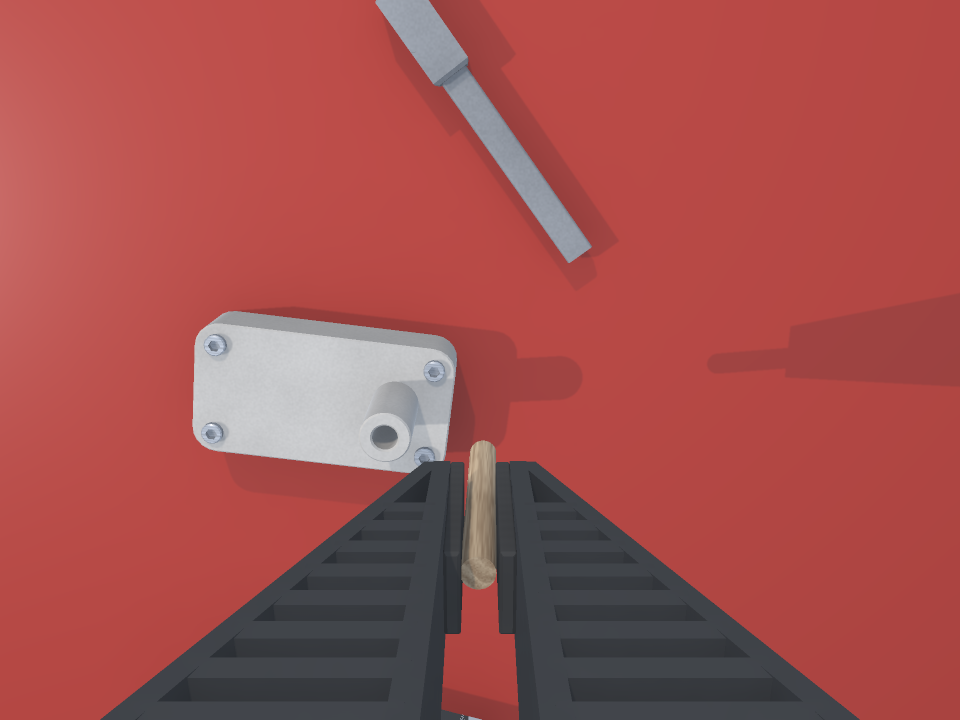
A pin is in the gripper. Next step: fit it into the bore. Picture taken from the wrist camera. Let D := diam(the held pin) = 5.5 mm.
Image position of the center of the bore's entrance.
(384, 438)
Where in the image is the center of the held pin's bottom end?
(483, 452)
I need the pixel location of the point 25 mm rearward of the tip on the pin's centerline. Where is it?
(481, 502)
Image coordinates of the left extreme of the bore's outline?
(371, 436)
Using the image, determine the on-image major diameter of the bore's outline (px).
26
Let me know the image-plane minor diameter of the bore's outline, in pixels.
24
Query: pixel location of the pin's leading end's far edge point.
(481, 464)
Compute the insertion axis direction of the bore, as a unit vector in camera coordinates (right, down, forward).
[0.00, -0.28, 0.96]
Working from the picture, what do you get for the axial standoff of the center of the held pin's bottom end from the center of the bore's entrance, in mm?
16
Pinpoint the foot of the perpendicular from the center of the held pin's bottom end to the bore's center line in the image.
(376, 465)
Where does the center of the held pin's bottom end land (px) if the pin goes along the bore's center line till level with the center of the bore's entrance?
(482, 426)
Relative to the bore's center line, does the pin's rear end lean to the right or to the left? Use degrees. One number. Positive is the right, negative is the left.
-1
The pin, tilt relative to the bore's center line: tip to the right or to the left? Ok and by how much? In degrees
1° right
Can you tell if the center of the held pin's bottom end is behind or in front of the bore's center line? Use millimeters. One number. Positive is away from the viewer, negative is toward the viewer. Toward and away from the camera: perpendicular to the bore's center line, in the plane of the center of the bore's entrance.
-6
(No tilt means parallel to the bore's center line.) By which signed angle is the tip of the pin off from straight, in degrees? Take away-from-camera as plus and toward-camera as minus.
+2°
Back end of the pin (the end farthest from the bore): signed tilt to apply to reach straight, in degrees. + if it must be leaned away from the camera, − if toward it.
2°
